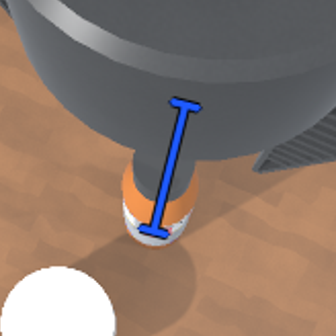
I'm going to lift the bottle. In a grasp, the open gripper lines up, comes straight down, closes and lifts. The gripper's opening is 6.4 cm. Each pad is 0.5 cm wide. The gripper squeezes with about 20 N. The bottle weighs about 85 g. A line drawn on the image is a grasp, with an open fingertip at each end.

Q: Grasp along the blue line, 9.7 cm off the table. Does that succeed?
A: Yes
